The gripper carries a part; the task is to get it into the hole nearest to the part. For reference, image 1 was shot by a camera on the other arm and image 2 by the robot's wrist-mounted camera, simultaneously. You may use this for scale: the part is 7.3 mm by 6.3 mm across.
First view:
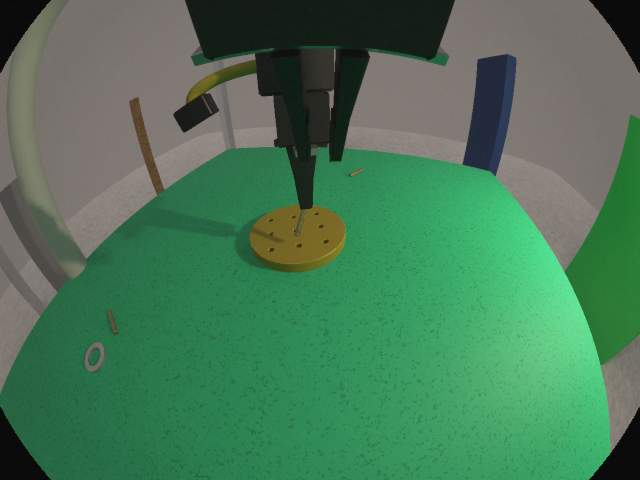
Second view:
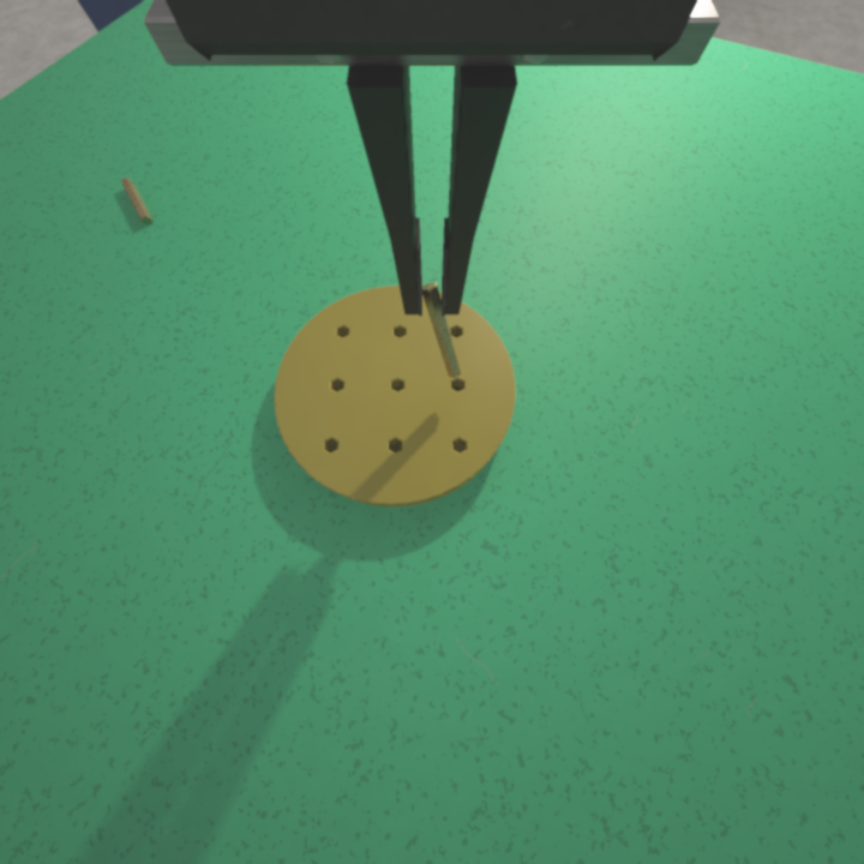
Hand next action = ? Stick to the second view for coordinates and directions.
Tilt the part's upper end 20° to the right and 20° toward the viewer, pivoting on its leading end. Shift the part 2.4 mm to the right and 0.6 mm away from the viewer. Then guide it straight in.
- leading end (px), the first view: (297, 236)
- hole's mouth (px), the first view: (298, 245)
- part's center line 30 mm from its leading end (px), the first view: (303, 212)
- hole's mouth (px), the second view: (457, 384)
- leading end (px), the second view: (454, 373)
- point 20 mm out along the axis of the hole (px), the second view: (461, 366)
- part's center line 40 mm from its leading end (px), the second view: (433, 300)
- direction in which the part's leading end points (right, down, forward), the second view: [0.28, 0.63, 0.72]
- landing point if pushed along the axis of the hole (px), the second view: (453, 385)
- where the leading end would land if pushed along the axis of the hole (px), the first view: (298, 244)
